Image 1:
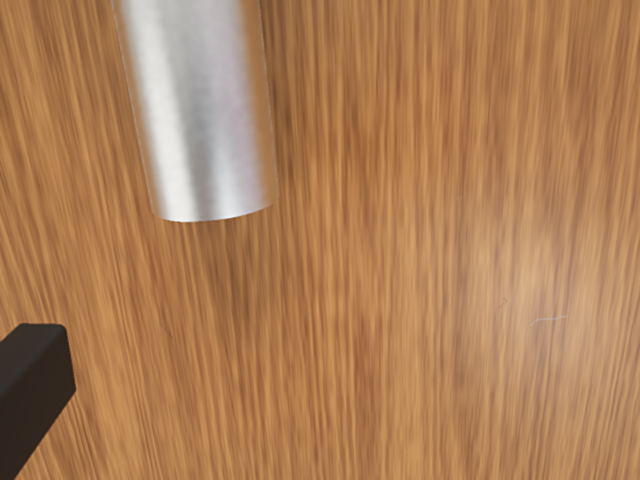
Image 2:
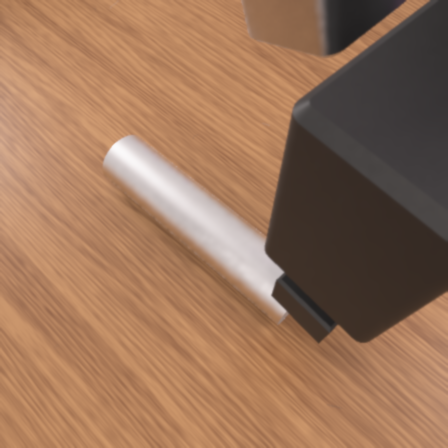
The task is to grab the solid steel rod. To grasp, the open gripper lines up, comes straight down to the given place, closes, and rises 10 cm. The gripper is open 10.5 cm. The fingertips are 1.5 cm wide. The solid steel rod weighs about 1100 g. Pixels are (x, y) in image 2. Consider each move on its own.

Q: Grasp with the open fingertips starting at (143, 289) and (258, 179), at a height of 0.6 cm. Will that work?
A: Yes

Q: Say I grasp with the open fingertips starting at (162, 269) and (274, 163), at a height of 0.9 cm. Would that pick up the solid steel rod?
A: Yes

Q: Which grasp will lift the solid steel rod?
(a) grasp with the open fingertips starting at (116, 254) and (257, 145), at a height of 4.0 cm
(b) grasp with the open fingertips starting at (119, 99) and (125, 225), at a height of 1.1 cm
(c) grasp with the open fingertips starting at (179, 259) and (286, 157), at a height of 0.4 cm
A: (c)
